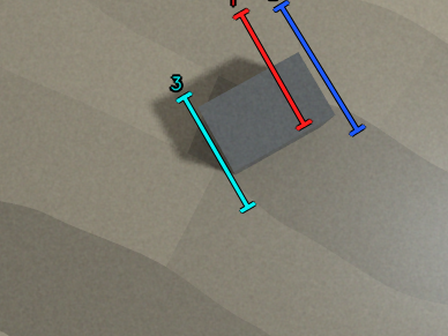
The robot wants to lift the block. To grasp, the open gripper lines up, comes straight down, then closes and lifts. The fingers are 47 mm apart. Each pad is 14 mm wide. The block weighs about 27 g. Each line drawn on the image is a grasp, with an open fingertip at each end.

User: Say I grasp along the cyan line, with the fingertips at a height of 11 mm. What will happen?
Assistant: It's held firmly, and lifts cleanly.
